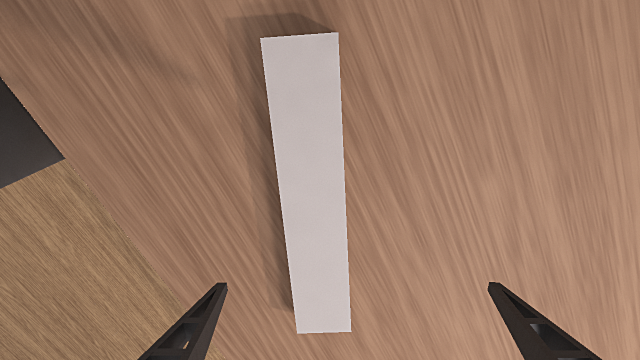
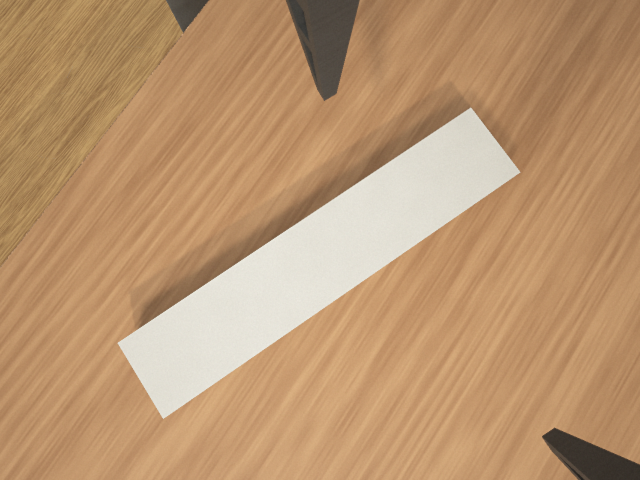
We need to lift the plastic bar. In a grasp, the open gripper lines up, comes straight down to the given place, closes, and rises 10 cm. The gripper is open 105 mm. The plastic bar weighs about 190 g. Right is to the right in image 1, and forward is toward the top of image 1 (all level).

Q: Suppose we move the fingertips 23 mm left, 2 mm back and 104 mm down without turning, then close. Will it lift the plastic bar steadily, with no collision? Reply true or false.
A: true

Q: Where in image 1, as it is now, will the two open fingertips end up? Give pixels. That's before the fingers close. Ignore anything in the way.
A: (235, 186) and (387, 185)

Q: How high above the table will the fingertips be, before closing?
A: 17 mm

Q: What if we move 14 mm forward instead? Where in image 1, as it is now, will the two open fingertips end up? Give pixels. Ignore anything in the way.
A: (223, 257) and (495, 256)

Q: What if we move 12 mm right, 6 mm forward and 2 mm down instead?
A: (256, 272) and (519, 271)

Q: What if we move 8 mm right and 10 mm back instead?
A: (248, 306) and (503, 306)

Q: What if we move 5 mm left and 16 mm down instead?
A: (226, 262) and (461, 261)

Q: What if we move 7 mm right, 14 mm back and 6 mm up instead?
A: (243, 324) and (506, 325)

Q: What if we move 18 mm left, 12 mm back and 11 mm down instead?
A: (197, 290) and (431, 289)

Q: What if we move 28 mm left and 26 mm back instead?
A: (169, 332) and (410, 333)
